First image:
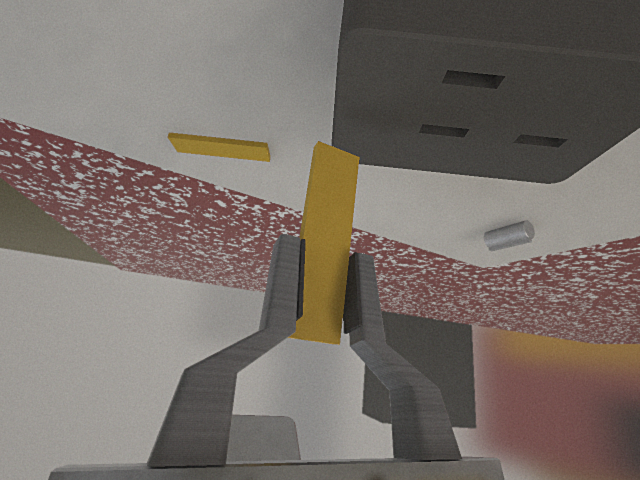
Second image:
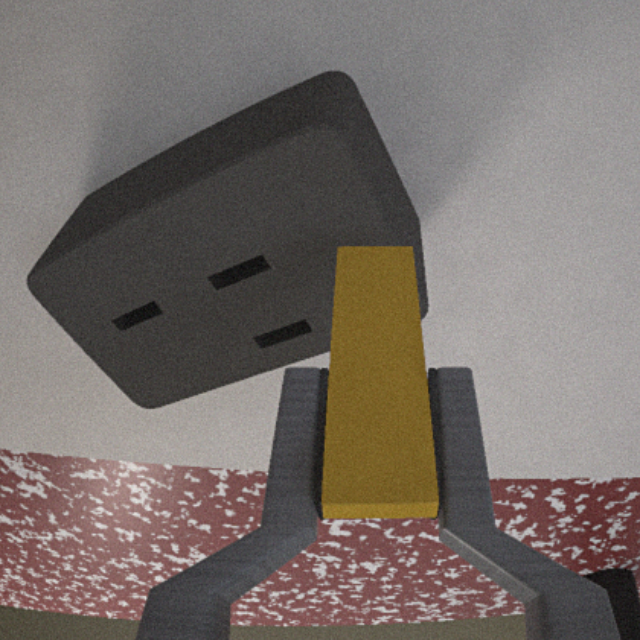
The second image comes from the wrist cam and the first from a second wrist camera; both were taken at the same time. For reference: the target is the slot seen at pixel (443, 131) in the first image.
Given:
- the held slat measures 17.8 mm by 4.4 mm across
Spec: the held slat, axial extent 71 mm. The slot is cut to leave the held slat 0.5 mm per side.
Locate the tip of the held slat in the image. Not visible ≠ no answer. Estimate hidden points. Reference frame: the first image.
(336, 151)

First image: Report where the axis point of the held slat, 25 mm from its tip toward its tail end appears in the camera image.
(329, 209)

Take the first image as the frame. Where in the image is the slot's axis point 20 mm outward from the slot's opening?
(444, 173)

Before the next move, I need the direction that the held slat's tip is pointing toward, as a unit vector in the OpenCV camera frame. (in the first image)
[0.12, -0.94, 0.32]

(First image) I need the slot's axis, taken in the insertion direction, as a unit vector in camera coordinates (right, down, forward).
[0.10, -0.94, 0.32]

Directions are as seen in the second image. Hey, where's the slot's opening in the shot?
(238, 273)

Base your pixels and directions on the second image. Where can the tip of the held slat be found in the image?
(375, 253)

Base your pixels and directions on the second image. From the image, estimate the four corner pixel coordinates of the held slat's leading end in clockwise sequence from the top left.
(337, 246), (412, 245), (411, 260), (338, 261)

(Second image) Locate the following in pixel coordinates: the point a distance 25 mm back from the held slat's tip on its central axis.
(376, 319)

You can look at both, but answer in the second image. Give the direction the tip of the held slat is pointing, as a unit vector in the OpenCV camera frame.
[-0.02, -0.70, 0.71]

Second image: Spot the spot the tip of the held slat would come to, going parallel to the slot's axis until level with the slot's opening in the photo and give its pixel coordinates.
(375, 221)

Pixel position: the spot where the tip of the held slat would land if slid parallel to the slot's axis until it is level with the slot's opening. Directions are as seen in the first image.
(340, 119)

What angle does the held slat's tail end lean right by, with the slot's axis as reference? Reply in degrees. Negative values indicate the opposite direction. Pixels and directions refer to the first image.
-1

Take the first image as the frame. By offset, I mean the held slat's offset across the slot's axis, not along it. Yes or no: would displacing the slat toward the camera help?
No

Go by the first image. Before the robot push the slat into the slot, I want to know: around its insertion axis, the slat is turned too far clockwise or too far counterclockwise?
Too far clockwise

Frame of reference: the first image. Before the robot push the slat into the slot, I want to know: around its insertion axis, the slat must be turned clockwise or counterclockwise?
Counterclockwise

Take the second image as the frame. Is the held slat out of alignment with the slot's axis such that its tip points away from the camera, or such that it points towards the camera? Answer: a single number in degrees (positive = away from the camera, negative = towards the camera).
1
